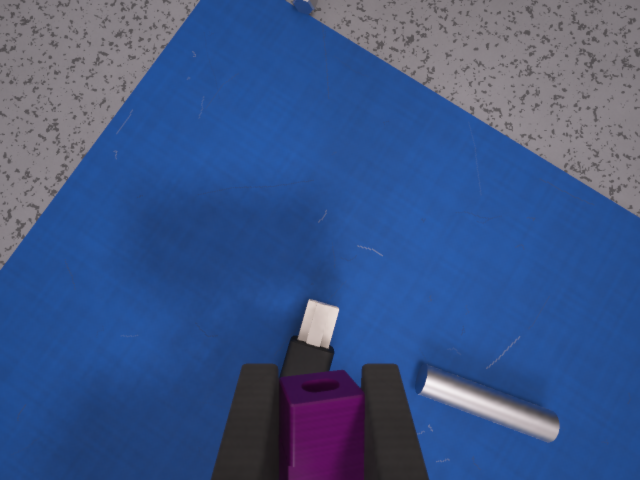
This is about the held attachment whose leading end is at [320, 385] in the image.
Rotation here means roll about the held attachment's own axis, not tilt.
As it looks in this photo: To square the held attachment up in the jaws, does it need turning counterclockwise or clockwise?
clockwise

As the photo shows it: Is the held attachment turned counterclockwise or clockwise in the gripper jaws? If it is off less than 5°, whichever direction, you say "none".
counterclockwise

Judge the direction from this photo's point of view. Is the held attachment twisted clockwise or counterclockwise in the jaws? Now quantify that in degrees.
counterclockwise, 17°

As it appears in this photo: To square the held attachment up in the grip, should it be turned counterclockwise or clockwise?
clockwise
